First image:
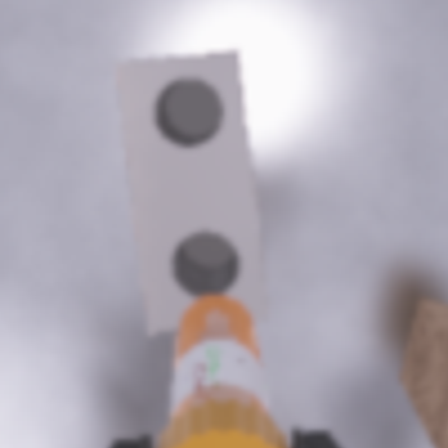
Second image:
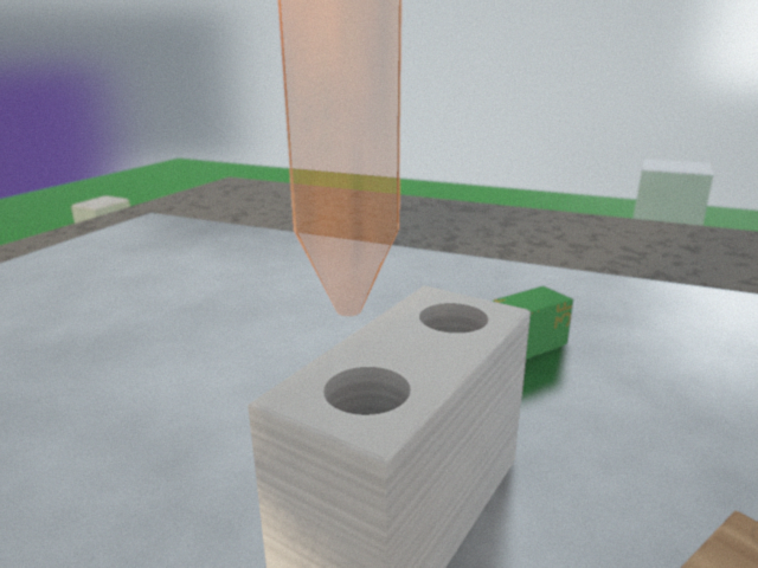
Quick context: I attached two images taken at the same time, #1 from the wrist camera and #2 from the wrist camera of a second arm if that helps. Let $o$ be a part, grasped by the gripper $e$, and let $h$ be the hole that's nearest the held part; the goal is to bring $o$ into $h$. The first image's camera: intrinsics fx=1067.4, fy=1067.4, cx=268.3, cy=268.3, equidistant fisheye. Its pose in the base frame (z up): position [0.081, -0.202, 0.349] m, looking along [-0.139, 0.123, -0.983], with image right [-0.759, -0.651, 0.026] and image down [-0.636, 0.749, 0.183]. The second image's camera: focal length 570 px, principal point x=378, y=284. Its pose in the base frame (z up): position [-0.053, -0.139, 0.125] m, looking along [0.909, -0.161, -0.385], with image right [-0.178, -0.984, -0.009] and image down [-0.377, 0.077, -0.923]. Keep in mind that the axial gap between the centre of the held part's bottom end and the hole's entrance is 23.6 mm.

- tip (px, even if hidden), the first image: x=216, y=314
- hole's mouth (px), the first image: x=205, y=265
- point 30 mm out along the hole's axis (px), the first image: x=201, y=286
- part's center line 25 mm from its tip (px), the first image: x=217, y=341
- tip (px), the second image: x=349, y=310
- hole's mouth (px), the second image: x=367, y=389
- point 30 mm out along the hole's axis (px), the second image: x=364, y=263
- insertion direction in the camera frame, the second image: [0.01, 0.92, 0.38]
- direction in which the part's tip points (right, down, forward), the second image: [0.00, 0.91, 0.43]
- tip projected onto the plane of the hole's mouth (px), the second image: x=352, y=412
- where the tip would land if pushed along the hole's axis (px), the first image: x=217, y=295
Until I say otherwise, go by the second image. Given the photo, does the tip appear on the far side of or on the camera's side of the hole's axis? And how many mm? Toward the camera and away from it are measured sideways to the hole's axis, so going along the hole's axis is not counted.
camera's side, 8.7 mm
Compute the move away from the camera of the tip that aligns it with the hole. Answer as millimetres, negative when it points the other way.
8.7
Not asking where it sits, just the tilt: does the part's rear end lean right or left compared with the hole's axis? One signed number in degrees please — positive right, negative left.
0.2
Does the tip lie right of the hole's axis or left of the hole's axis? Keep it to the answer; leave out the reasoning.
left
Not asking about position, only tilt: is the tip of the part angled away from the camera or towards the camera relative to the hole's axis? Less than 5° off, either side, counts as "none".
none
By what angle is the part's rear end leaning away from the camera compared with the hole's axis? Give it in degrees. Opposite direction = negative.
-2.6
